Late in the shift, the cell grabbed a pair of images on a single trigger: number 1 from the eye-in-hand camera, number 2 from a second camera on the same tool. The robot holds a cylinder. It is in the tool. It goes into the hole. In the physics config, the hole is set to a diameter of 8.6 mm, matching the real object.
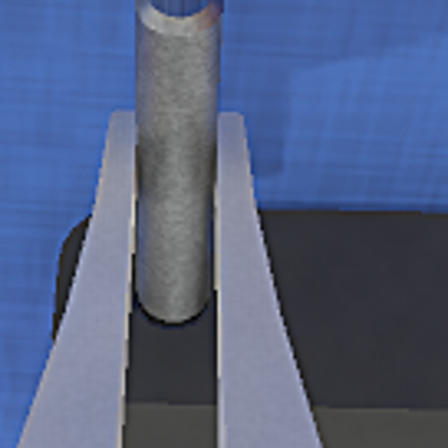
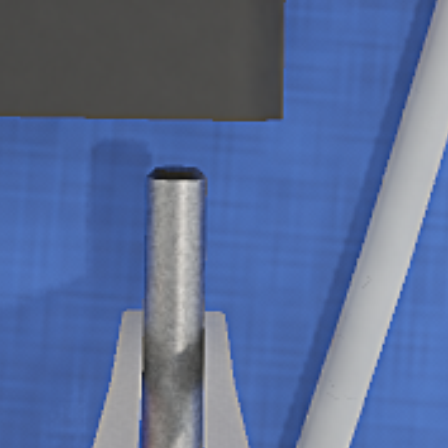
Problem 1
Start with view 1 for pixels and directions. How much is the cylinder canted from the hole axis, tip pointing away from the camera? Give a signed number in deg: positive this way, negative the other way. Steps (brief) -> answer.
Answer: Tip at x=173, y=293
30 mm back along its center line: x=176, y=125
If it were straight, that would be at x=176, y=125
The difference has a component of 0.0 px farther from the camera
At about 8.41 px/mm, that's 0.0 / 8.41 = 0.0 mm
Its rear end leans asin(0.0 / 30) = 0° that way
Answer: 0

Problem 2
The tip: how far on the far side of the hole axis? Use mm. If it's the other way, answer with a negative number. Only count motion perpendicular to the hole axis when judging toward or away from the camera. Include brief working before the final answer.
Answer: View 1: tip at x=173, y=293, hole at x=172, y=288
View 2: tip at x=176, y=168, hole at x=178, y=113
Let g be the gap along the axis, d the offset away from view 1's camera, and s the offset to the right in view 1
s ≈ 0.1 mm
In view 1 it looks -0.5 mm out along the axis: 0.52 g + 0.86 d = -0.5
In view 2 it looks 7.2 mm out along the axis: 1.0 g - 0.06 d = 7.2
Solving: g = 6.9 mm, d = -4.8 mm
Answer: -4.8

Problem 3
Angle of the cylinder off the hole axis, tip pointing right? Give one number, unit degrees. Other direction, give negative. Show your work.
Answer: Tip at x=173, y=293
30 mm back along its center line: x=176, y=125
If it were straight, that would be at x=176, y=125
The difference has a component of 0.0 px right
At about 10.22 px/mm, that's 0.0 / 10.22 = 0.0 mm
Its rear end leans asin(0.0 / 30) = 0° that way
Answer: 0

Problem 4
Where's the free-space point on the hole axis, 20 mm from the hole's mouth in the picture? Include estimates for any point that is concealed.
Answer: x=174, y=186

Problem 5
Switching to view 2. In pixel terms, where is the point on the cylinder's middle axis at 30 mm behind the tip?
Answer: x=172, y=397

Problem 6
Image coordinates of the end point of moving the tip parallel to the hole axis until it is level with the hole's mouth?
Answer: x=177, y=115

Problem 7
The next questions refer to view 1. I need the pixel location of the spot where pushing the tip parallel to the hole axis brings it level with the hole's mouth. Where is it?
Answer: x=172, y=326
